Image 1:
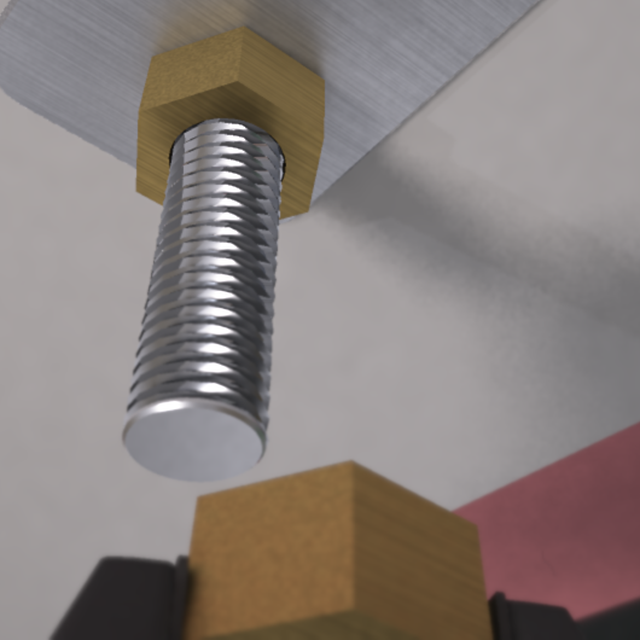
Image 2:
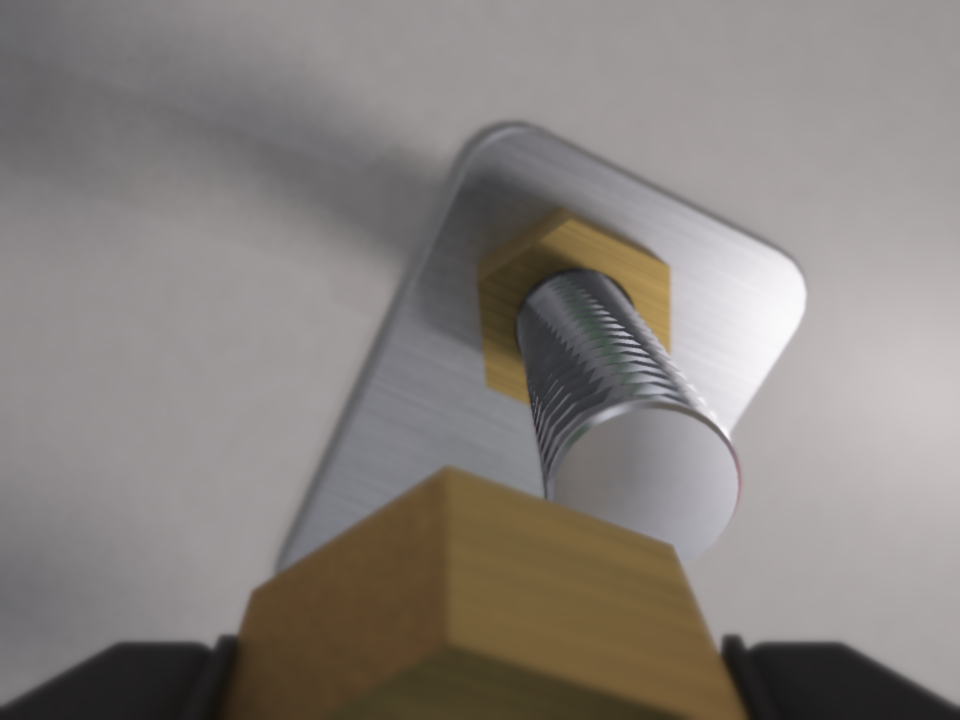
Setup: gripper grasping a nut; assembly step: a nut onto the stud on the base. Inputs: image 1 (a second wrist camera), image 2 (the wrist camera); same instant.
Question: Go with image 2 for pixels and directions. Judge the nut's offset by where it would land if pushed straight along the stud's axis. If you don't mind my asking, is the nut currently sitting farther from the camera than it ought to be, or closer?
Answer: farther
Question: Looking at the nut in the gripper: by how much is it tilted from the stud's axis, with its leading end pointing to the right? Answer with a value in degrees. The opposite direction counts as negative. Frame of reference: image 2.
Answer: -1
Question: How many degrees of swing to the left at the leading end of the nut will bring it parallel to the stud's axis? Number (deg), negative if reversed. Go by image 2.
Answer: -1
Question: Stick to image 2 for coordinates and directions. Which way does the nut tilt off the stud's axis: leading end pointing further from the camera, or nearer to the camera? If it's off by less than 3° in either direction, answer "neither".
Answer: nearer
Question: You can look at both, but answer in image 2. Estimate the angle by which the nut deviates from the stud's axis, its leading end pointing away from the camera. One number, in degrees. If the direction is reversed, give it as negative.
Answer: -6
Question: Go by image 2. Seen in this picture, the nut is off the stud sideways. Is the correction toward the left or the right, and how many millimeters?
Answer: Toward the right, 14.0 mm
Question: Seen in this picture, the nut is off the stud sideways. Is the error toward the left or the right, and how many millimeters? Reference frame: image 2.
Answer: Toward the left, 14.0 mm
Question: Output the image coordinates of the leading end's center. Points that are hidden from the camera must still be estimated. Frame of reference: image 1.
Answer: (326, 554)
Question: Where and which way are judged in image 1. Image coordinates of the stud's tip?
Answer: (194, 446)
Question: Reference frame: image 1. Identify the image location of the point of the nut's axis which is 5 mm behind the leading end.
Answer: (326, 603)
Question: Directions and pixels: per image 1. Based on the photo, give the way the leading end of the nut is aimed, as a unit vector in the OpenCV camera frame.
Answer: [0.02, -0.60, 0.80]
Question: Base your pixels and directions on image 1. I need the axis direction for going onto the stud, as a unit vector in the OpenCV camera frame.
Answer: [0.00, -0.69, 0.73]
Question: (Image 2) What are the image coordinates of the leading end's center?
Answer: (474, 654)
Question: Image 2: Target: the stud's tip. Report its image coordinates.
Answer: (645, 494)
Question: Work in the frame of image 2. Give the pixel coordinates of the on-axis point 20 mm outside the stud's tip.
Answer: (722, 677)
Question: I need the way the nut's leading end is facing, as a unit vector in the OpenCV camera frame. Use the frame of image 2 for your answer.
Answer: [-0.04, -0.42, 0.91]
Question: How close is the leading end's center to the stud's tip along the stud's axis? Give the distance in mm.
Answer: 12.5 mm
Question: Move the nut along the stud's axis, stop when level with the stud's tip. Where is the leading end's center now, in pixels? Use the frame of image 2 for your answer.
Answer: (475, 547)
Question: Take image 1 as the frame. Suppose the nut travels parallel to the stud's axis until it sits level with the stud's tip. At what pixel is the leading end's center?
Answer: (326, 439)
